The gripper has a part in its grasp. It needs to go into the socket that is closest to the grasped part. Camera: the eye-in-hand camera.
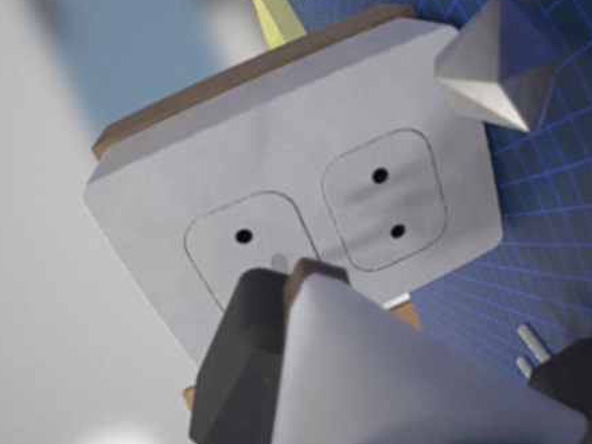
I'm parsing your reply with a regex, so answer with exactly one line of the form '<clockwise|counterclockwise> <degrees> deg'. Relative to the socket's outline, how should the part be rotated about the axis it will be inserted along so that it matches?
counterclockwise 43 deg

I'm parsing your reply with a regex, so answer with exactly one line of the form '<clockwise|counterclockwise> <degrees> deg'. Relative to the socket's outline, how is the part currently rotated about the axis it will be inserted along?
clockwise 43 deg

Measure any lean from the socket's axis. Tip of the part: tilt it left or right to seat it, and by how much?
Left by 7°

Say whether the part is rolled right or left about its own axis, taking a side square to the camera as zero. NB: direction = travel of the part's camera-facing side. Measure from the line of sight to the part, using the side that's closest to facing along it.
right

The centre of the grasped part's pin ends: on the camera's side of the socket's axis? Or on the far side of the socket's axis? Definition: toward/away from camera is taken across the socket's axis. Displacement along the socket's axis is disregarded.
far side

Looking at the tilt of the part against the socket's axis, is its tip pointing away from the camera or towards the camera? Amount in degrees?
towards, 1°
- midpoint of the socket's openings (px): (258, 263)
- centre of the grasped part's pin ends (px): (265, 288)
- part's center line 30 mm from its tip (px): (266, 378)
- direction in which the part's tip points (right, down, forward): [0.00, -0.37, 0.93]
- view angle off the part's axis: 39°
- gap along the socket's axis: 11 mm
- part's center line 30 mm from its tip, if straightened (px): (284, 373)
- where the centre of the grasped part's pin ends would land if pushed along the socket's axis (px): (260, 264)
